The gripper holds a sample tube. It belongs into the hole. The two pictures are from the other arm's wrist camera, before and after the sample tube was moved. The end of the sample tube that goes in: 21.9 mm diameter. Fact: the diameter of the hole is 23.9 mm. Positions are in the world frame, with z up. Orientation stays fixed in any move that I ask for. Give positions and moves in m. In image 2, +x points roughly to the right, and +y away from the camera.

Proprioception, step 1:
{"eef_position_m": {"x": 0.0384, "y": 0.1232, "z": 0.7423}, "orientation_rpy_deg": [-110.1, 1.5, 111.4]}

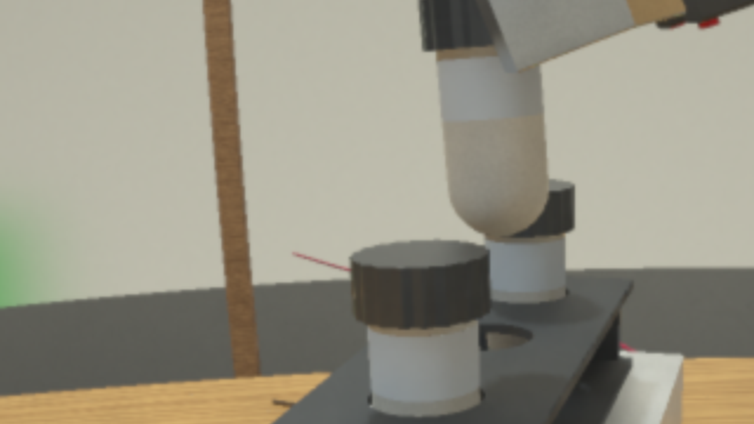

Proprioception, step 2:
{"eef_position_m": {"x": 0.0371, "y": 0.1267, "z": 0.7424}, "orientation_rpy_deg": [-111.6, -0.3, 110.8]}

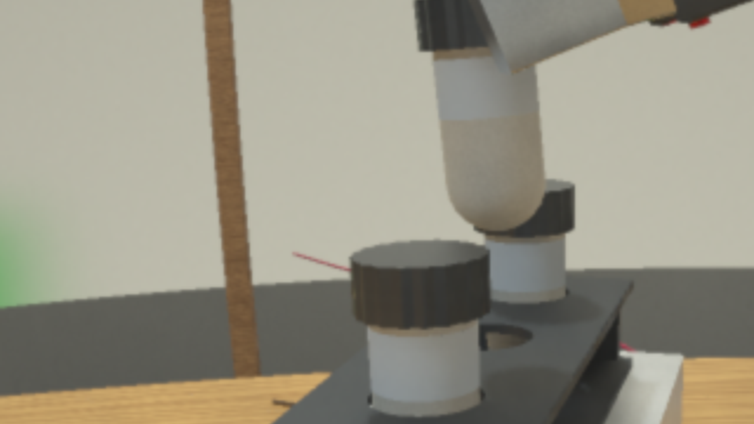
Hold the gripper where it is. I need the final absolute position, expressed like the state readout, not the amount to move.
{"x": 0.0371, "y": 0.1267, "z": 0.7424}
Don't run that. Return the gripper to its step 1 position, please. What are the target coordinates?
{"x": 0.0384, "y": 0.1232, "z": 0.7423}
